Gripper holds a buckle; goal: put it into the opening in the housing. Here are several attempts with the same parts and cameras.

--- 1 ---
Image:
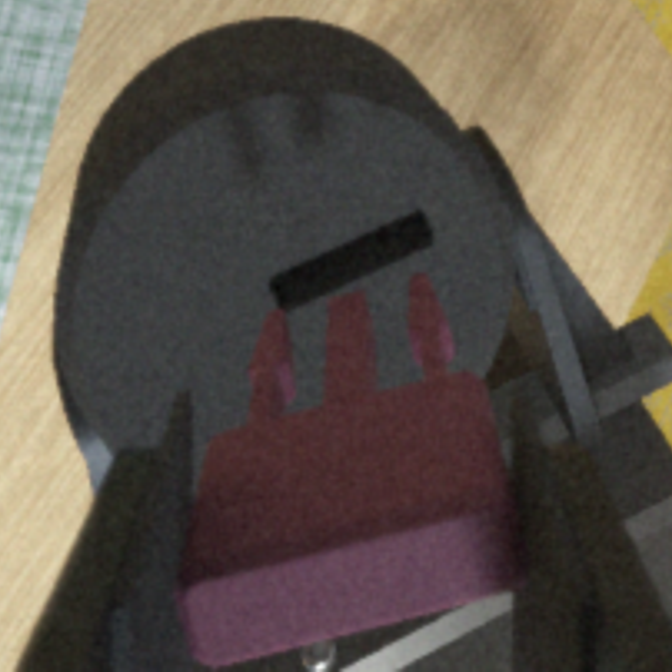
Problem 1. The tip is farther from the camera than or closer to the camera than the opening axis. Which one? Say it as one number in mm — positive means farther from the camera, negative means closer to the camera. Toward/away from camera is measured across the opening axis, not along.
-1.5
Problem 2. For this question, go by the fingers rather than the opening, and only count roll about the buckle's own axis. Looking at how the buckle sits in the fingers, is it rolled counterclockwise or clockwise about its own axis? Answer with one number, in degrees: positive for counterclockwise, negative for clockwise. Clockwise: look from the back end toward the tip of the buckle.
14
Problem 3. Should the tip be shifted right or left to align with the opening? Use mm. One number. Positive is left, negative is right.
-2.1
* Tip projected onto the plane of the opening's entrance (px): (331, 256)

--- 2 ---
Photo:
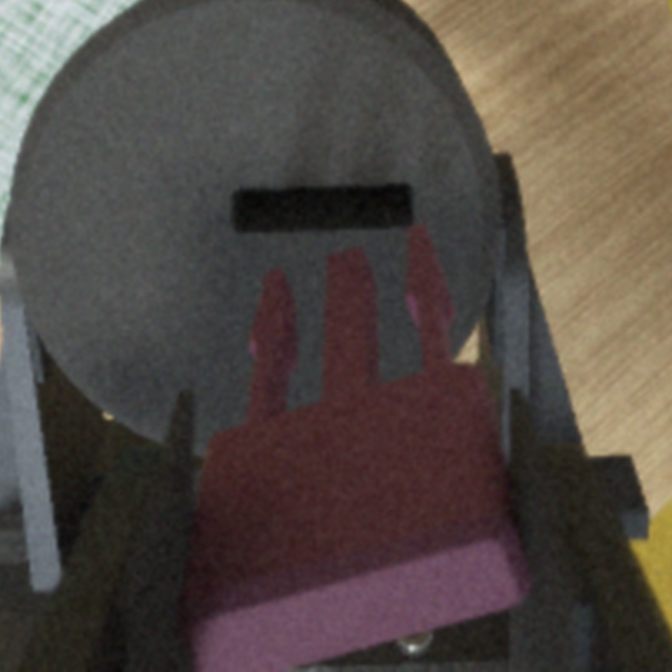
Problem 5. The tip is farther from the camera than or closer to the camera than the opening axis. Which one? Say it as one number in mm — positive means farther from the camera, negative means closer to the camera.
3.9
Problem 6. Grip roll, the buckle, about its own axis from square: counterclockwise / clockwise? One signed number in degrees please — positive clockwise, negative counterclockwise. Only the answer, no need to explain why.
-18
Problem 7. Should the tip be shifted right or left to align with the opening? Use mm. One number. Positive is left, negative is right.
3.2
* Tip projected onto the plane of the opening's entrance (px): (351, 244)

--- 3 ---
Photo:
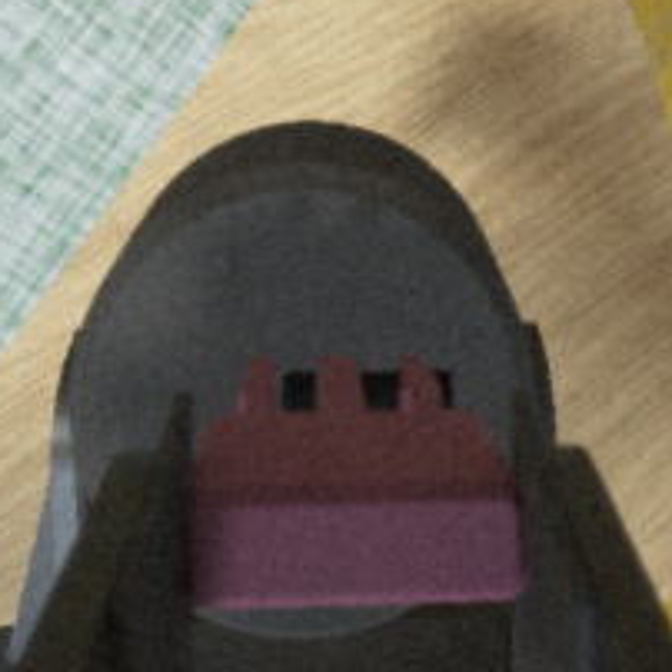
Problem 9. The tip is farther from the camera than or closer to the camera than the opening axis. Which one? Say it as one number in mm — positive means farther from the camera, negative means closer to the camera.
-7.2
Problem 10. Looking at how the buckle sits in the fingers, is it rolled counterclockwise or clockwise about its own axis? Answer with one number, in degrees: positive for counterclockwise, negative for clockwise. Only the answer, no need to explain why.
0
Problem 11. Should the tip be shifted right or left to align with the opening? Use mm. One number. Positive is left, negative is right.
-3.5
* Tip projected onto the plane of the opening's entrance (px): (336, 331)

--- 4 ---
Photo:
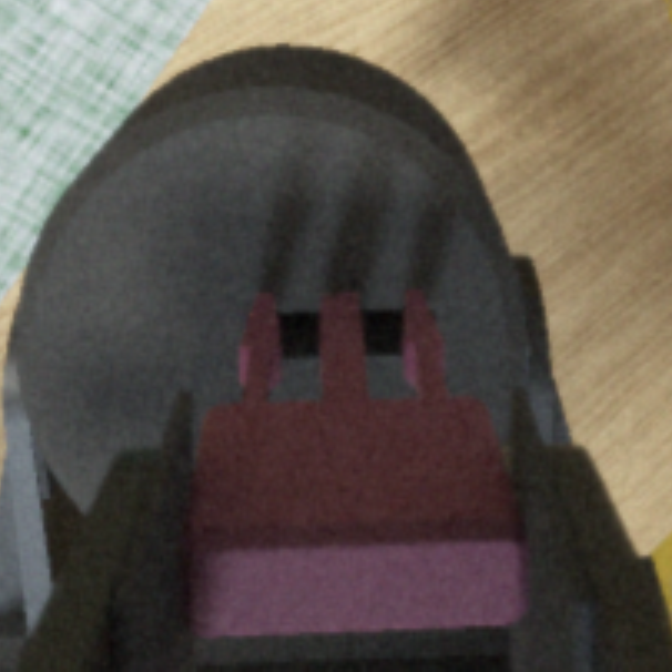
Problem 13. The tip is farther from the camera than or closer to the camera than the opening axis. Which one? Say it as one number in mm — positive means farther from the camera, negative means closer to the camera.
-2.5
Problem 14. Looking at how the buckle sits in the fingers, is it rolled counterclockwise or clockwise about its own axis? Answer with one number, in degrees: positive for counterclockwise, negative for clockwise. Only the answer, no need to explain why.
0
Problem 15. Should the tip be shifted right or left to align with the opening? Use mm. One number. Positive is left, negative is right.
-0.3
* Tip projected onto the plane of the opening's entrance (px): (339, 309)

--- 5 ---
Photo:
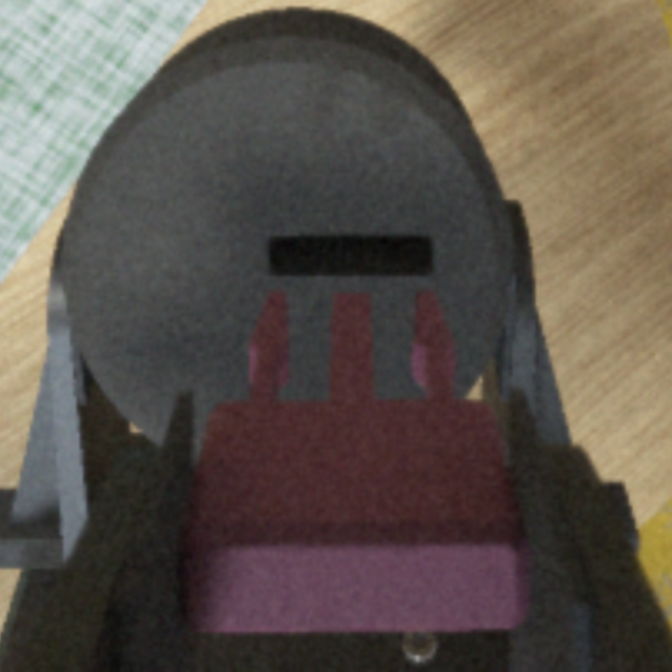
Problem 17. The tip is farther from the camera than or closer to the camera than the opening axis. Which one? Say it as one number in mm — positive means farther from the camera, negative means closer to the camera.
0.0
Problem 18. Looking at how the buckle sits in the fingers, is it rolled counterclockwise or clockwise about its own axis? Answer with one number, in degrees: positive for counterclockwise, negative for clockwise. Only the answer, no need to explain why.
0
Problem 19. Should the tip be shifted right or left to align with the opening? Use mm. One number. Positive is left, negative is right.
0.0
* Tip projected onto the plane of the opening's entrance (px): (351, 255)

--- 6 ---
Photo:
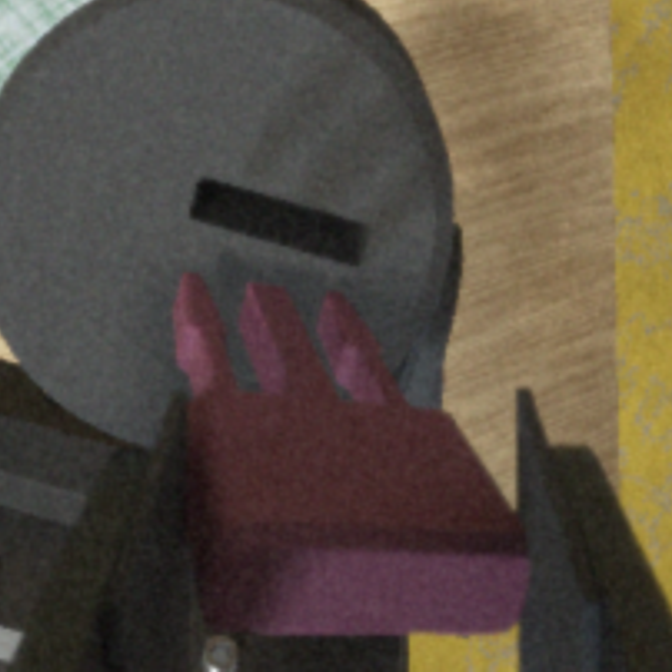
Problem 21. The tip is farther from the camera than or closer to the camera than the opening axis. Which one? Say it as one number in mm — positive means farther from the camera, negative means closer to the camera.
5.9
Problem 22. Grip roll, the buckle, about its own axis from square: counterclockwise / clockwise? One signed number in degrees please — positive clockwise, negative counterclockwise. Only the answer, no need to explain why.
16
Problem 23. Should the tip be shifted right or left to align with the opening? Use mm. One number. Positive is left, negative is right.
-0.5
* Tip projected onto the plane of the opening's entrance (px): (266, 273)

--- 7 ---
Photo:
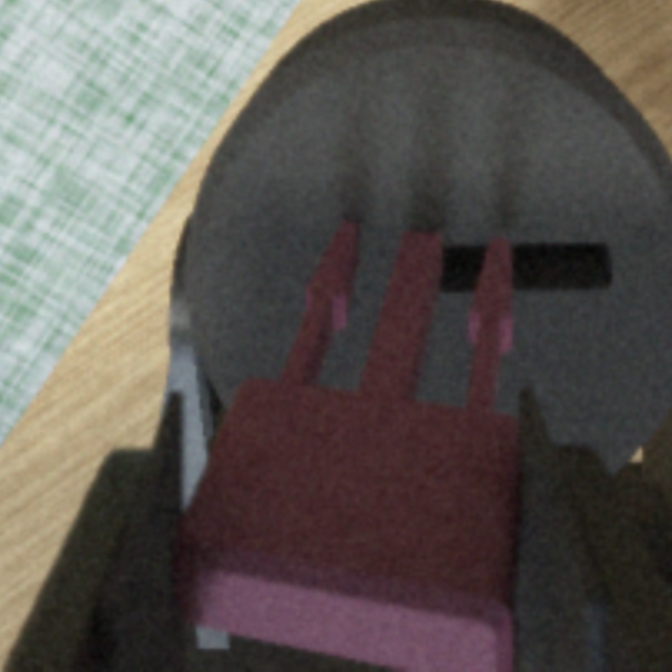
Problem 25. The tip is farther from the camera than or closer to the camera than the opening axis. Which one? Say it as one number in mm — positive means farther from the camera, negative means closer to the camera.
-3.8
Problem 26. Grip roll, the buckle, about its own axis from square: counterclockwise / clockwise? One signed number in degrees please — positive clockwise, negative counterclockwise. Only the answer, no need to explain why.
-2
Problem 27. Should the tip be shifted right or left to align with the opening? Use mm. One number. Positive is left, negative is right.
-9.0
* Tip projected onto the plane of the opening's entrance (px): (423, 240)

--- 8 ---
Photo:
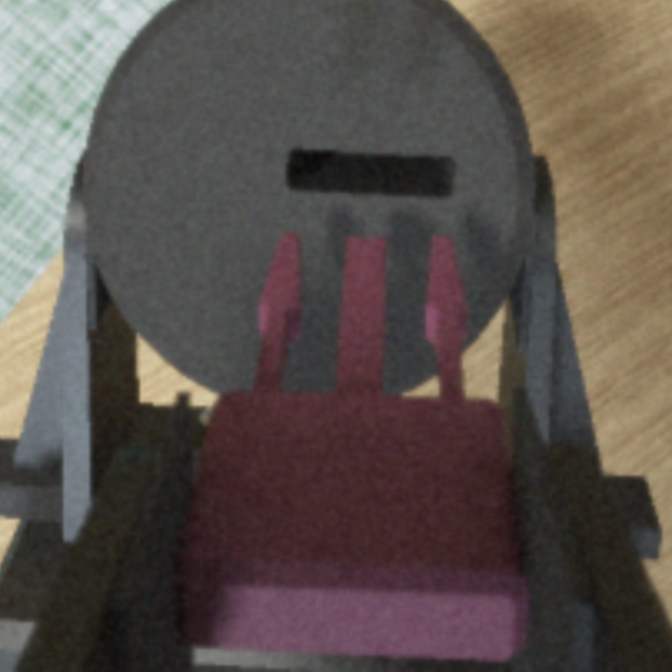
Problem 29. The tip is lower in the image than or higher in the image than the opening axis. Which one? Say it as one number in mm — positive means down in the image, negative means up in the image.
4.6
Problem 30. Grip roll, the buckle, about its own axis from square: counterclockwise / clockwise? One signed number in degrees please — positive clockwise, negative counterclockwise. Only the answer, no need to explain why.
0
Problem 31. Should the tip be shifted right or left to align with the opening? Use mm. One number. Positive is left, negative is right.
-0.1
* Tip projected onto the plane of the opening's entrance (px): (369, 212)
